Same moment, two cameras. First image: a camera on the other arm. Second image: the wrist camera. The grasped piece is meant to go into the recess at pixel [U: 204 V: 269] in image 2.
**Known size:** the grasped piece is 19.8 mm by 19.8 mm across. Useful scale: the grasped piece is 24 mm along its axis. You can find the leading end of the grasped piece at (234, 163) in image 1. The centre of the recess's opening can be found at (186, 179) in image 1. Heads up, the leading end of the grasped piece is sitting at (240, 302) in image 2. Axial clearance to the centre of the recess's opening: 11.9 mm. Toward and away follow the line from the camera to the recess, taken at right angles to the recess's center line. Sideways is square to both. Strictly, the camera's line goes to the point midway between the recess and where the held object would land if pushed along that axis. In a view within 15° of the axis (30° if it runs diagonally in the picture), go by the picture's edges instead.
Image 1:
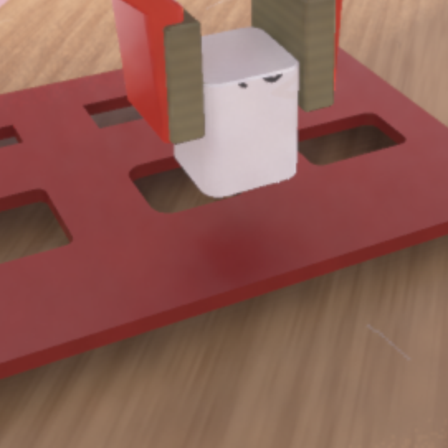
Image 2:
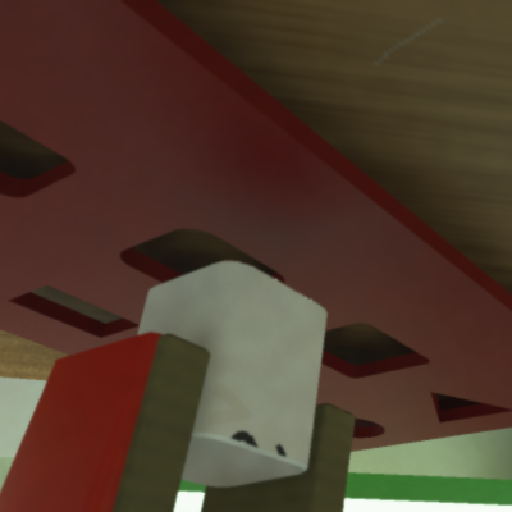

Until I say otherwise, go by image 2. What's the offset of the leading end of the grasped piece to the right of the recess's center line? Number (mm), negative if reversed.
6.3

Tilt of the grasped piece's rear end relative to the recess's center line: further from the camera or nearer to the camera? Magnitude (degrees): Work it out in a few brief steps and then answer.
Leading end at (240, 302)
20 mm back along its center line: (215, 433)
If it were straight, that would be at (211, 434)
The difference has a component of 1.2 px nearer to the camera
At about 2.06 px/mm, that's 1.2 / 2.06 = 0.6 mm
Its rear end leans asin(0.6 / 20) = 2° that way, so its leading end points further from the camera
Answer: Nearer, 2°

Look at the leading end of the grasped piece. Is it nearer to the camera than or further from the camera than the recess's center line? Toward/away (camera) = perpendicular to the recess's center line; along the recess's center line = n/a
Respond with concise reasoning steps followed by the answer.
Image 2: leading end at (240, 302), recess at (204, 269)
Image 1: leading end at (234, 163), recess at (186, 179)
Let g be the gap along the axis, d the offset away from image 2's camera, and s the offset to the right in image 2
s ≈ 6.3 mm
In image 2 it looks 3.4 mm out along the axis: 0.89 g + 0.45 d - 0.01 s = 3.4
In image 1 it looks 9.6 mm across the axis (right is positive): -0.83 d - 0.56 s = 9.6
Solving: g = 11.9 mm, d = -15.8 mm
Answer: Nearer

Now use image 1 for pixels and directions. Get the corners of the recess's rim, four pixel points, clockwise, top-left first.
(122, 168), (211, 146), (252, 191), (158, 217)

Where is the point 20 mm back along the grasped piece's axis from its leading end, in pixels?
(233, 74)

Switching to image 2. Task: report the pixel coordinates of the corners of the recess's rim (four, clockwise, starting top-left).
(108, 255), (193, 222), (295, 282), (212, 307)

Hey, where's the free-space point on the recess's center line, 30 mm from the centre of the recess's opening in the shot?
(160, 443)

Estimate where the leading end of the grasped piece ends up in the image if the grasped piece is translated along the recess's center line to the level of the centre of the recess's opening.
(255, 233)

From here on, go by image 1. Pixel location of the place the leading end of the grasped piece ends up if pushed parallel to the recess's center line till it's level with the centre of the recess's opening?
(236, 213)
